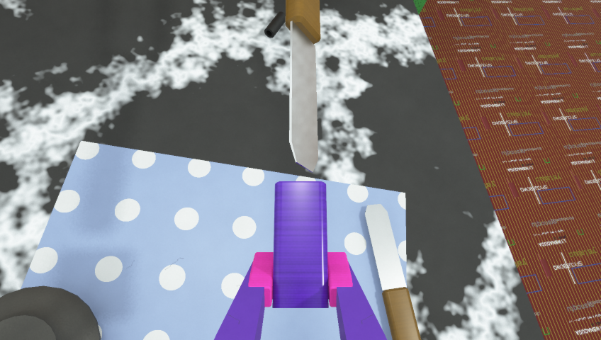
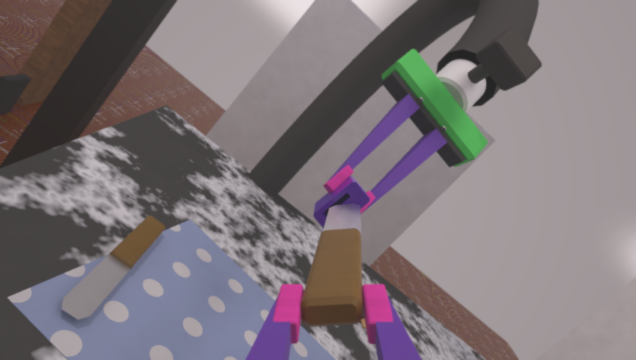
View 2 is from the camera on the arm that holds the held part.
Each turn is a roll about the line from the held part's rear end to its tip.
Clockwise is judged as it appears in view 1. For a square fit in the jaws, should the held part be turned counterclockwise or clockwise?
Counterclockwise
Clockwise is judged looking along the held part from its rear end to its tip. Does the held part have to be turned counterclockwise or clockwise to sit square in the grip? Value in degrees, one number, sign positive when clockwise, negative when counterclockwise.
+6
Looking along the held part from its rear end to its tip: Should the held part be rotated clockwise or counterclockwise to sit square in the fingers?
Clockwise
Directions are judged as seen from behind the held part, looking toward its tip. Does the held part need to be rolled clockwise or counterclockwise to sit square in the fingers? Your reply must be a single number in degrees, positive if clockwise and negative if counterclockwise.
+6
